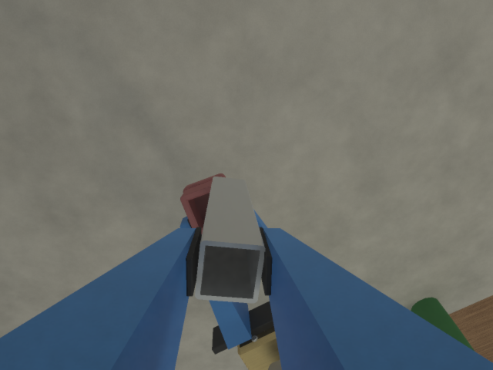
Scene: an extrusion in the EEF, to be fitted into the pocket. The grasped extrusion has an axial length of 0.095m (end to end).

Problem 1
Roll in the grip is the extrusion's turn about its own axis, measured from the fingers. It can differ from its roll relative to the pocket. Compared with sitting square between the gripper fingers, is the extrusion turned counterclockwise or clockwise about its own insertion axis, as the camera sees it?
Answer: Clockwise
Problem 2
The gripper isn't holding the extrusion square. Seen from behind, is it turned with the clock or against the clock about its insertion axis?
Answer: It's turned with the clock.
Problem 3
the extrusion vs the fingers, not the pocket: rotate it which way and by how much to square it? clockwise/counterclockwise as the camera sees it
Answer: counterclockwise, 6°
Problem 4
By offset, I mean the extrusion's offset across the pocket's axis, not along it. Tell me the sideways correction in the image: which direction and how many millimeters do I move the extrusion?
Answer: Left, 13.1 mm
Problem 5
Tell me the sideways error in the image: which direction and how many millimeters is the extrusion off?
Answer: Right, 13.1 mm
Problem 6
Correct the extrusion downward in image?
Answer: Yes
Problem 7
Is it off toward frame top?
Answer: Yes
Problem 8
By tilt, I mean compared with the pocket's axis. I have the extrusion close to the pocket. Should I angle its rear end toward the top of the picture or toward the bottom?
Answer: Top
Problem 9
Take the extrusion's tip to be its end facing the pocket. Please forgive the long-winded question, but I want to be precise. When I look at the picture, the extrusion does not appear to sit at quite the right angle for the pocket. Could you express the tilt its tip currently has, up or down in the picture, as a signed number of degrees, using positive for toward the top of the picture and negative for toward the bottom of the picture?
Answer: +2°
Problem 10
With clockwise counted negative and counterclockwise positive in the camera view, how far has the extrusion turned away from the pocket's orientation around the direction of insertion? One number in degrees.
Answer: -27°
